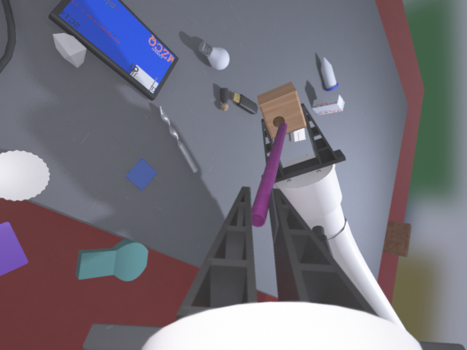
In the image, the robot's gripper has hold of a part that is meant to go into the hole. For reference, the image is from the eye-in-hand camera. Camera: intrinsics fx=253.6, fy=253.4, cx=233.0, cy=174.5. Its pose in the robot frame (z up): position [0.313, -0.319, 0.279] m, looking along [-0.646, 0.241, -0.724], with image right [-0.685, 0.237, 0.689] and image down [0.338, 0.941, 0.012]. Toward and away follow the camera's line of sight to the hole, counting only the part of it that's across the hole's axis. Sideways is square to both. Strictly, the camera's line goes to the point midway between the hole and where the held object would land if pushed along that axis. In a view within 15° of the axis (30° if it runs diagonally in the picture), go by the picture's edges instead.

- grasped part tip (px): [283, 126]
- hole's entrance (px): [278, 121]
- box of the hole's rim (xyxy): [272, 116, 284, 127]
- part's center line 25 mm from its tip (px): [280, 135]
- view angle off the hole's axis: 24°
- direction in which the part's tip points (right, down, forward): [0.25, -0.46, 0.85]
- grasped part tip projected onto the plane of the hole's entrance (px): [279, 116]
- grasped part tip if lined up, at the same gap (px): [282, 132]
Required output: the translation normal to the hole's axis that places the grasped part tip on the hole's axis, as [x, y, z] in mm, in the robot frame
[-0.4, 5.6, -2.7]
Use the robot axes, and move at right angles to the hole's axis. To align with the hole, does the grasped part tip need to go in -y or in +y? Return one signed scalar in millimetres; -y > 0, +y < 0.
-5.6
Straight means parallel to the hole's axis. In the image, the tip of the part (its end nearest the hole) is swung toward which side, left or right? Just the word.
right
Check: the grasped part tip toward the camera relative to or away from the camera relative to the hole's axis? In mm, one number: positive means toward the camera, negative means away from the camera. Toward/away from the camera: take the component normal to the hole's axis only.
5.6
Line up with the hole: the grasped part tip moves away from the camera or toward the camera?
away
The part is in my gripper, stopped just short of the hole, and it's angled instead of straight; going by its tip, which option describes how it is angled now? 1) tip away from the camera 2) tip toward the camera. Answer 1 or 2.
1
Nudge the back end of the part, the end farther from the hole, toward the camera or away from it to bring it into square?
Away from it
